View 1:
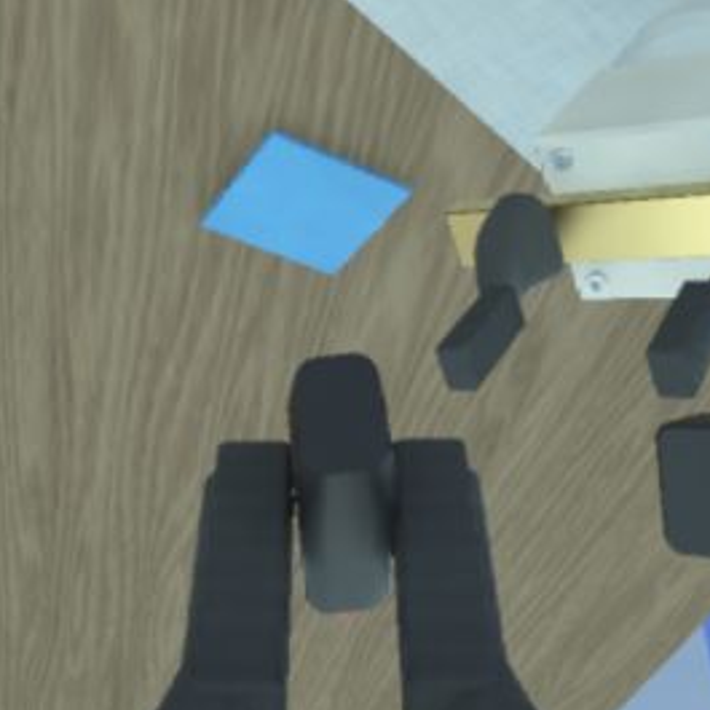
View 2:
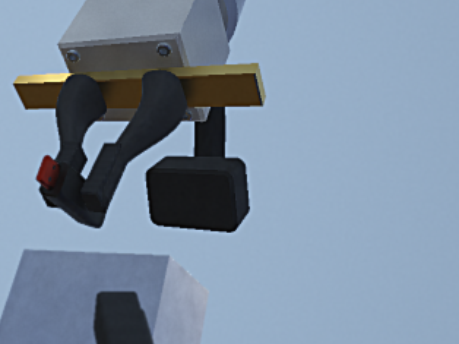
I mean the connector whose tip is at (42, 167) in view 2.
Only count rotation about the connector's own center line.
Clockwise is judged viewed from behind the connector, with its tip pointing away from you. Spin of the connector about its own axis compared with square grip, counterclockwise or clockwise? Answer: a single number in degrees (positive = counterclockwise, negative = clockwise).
5.8
